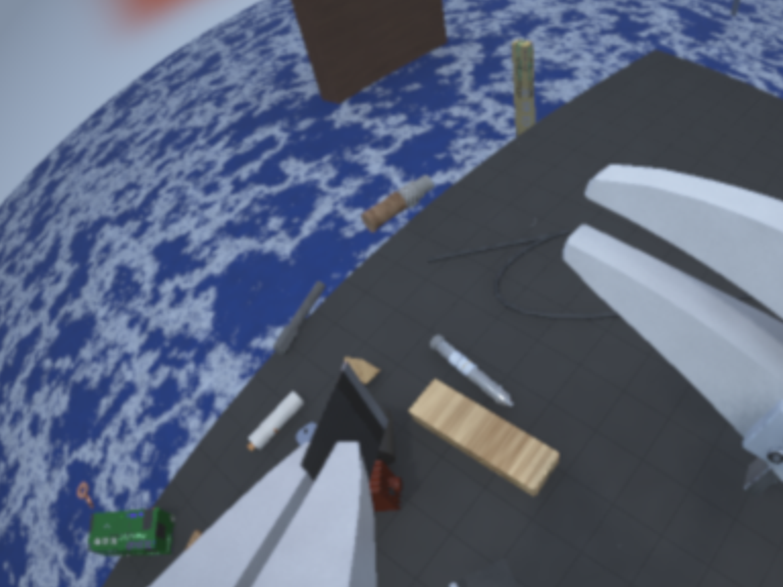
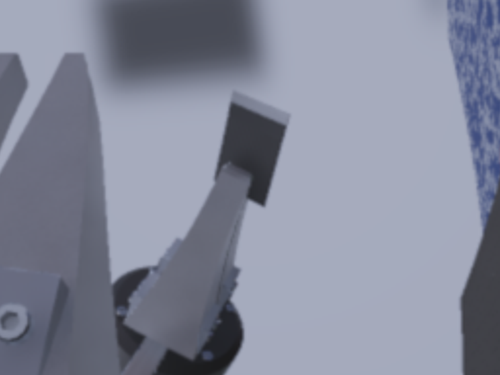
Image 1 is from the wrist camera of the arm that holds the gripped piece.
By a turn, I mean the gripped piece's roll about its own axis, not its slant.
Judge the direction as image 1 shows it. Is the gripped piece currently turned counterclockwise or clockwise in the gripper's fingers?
counterclockwise
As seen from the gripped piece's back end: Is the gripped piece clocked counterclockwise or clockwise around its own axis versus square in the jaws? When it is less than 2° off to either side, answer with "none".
counterclockwise
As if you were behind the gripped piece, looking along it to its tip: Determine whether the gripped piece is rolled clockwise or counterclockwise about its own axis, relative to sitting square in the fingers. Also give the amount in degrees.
counterclockwise, 17°
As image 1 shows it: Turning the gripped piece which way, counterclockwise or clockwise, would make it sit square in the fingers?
clockwise
